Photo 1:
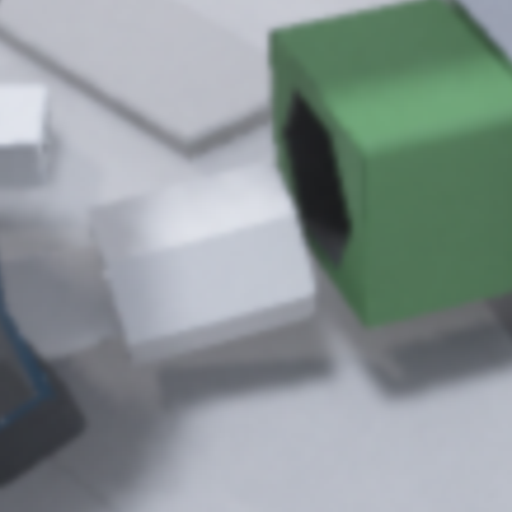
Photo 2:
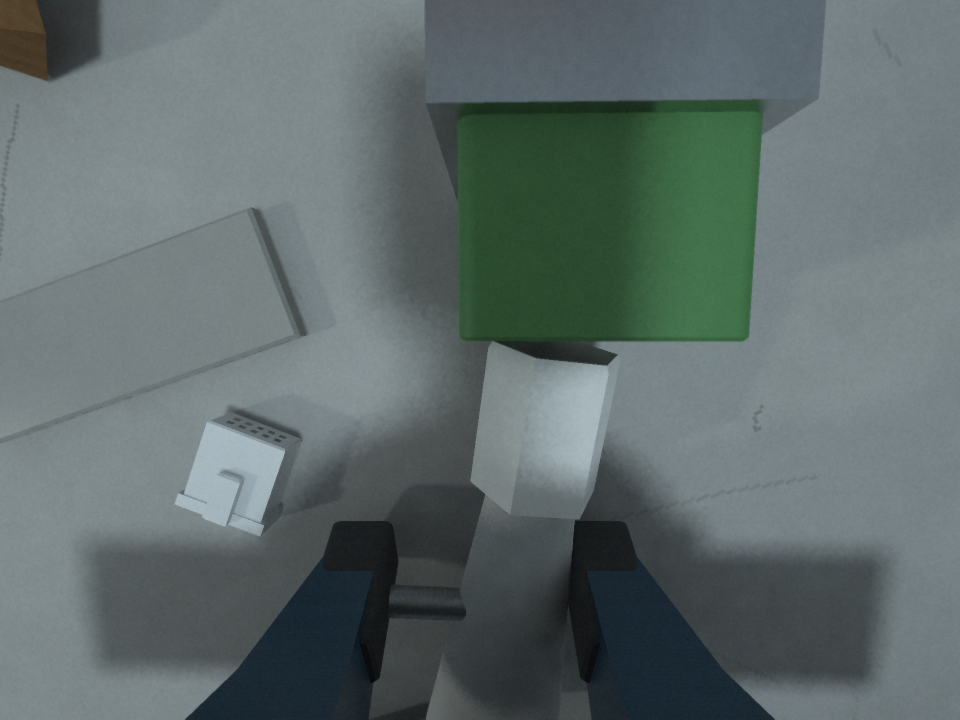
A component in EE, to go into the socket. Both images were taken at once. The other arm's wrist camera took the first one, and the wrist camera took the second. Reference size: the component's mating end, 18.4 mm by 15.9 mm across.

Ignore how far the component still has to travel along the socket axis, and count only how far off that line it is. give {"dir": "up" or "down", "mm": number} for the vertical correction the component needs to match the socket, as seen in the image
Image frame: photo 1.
{"dir": "up", "mm": 6}

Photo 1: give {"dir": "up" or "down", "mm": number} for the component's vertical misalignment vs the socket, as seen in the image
{"dir": "down", "mm": 6}

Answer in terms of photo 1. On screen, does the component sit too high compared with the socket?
No

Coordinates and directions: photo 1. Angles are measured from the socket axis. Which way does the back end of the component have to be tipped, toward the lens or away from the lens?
Toward the lens

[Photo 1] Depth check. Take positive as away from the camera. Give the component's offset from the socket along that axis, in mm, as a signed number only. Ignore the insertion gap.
+6

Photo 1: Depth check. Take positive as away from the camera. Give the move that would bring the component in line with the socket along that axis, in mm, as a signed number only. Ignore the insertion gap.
-6

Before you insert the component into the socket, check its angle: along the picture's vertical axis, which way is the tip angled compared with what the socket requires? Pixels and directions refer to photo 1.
Up

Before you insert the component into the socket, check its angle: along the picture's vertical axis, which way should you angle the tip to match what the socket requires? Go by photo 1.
Down
